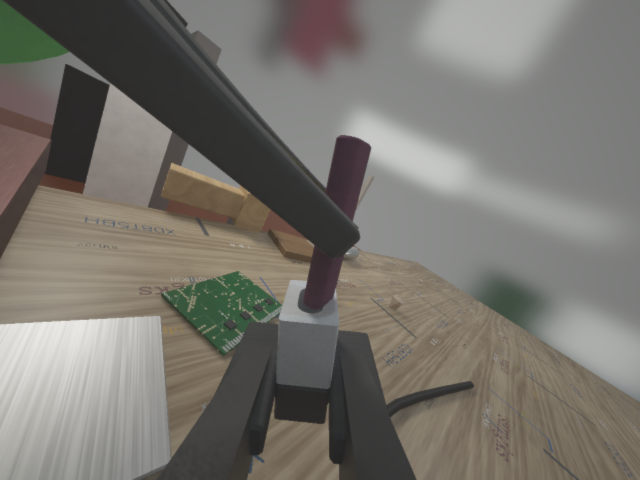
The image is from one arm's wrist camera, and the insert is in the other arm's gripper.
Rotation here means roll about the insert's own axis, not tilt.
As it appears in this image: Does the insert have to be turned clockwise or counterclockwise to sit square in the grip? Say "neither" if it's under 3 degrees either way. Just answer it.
Counterclockwise
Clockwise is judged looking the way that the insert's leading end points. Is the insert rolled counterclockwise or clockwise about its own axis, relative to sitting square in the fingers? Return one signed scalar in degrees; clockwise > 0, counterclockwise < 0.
30
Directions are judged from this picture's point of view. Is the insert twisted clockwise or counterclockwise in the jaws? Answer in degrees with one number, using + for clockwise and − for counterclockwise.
30
